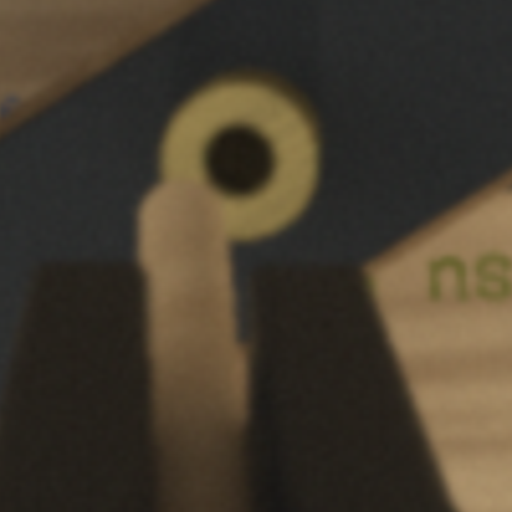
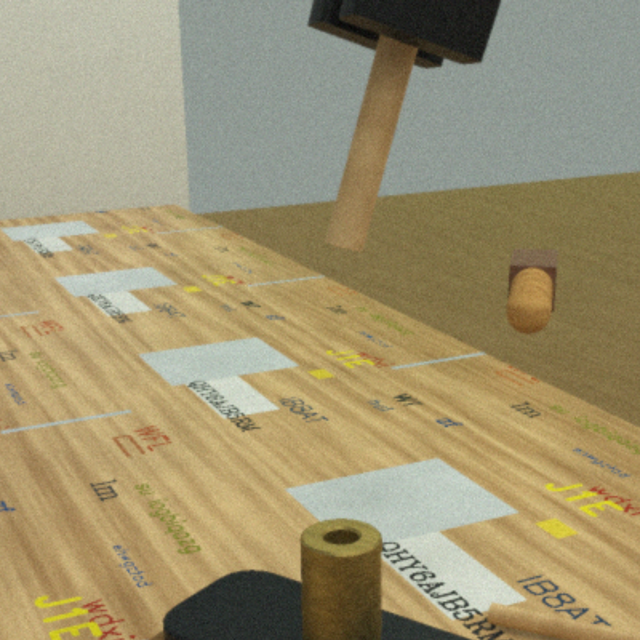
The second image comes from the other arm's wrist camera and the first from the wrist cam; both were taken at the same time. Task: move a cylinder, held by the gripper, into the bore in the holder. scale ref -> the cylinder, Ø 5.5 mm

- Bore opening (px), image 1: (239,160)
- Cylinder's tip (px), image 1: (182,217)
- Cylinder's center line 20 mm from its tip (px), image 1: (191,364)
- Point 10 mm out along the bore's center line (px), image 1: (233,171)
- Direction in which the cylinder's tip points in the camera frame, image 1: [0.00, -0.28, 0.96]
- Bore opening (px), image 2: (341,535)
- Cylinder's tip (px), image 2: (343,247)
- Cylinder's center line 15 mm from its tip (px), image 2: (371,142)
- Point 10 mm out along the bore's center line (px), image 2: (340,478)
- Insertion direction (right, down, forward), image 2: [0.01, 0.92, 0.39]
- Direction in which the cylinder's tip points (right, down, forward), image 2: [-0.26, 0.95, 0.18]
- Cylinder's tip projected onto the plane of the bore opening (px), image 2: (344,539)
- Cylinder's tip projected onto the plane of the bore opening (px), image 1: (218,159)
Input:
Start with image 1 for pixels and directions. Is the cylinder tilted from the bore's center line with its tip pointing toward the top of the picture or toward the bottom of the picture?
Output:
Up
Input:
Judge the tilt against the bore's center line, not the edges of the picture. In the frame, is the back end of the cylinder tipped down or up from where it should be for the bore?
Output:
down
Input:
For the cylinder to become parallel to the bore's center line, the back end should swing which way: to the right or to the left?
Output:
Left
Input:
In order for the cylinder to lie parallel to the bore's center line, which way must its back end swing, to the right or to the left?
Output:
Left
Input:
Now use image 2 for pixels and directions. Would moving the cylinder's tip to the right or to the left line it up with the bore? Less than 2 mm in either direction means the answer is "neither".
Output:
neither
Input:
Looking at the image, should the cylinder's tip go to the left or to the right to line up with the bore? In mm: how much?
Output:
Left, 1 mm
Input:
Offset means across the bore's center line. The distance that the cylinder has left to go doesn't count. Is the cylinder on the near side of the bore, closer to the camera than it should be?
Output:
Yes
